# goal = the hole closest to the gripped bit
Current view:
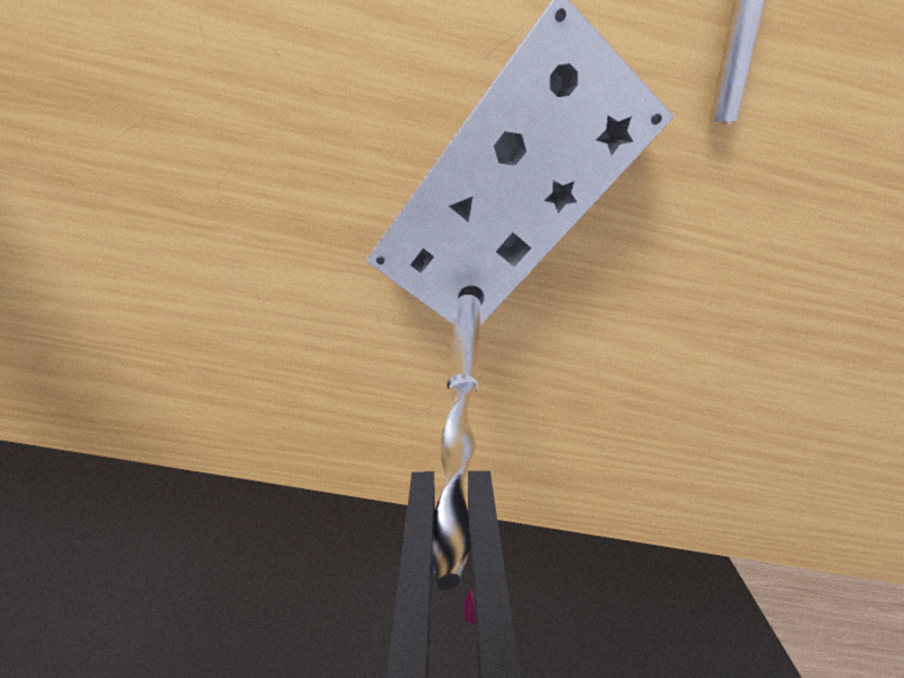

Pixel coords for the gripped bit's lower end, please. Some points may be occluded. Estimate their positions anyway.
(468, 303)
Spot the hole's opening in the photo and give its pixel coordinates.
(471, 297)
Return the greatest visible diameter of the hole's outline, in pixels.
27 px
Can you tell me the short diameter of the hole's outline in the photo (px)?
24 px
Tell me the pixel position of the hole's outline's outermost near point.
(470, 285)
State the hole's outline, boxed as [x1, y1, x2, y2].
[457, 285, 484, 310]
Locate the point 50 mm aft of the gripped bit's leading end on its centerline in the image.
(463, 377)
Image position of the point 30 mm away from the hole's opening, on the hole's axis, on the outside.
(472, 323)
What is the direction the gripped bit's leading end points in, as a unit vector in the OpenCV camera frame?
[0.07, -0.64, 0.77]
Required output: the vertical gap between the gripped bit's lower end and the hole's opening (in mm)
13.8 mm
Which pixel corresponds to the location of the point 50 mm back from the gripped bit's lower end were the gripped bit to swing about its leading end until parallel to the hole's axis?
(470, 357)
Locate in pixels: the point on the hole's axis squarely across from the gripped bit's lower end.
(471, 308)
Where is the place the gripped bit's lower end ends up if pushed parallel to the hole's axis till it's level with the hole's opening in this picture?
(467, 293)
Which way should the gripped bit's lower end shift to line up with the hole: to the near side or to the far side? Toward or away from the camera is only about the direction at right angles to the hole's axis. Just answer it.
far side
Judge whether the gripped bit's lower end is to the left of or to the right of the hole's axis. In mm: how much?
left, 1.5 mm
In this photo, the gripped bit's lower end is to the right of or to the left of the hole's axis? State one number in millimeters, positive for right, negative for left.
-1.5
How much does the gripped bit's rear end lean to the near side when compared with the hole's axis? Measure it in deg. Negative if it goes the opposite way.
-11
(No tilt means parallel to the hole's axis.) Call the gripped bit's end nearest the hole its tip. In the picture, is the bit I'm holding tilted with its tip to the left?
No
